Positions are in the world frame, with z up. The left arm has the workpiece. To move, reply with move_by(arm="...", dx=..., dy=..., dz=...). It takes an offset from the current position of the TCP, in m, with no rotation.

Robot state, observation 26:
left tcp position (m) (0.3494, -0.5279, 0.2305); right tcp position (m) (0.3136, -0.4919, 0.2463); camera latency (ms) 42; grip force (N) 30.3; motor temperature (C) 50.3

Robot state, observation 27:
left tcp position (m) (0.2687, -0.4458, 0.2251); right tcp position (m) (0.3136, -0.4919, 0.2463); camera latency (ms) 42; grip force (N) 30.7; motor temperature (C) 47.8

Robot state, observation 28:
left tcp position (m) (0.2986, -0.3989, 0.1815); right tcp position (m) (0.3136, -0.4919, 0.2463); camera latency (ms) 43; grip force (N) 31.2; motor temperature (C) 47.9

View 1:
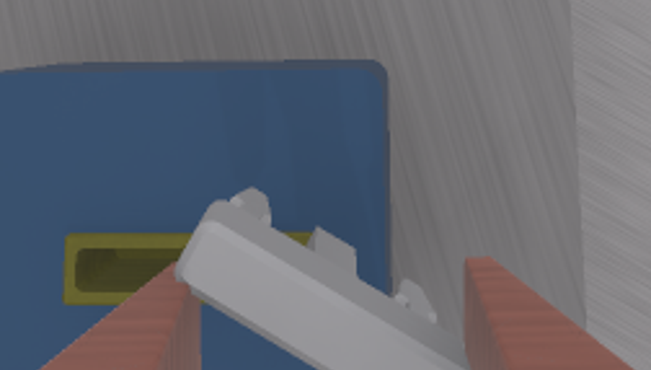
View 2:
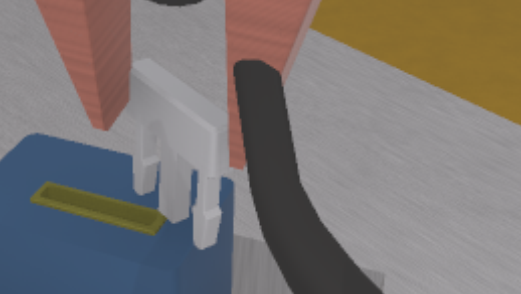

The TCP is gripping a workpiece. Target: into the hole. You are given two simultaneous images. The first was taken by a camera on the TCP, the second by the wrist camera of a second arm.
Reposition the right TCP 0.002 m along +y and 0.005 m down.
move_by(arm="right", dx=0.0000, dy=0.0020, dz=-0.0050)
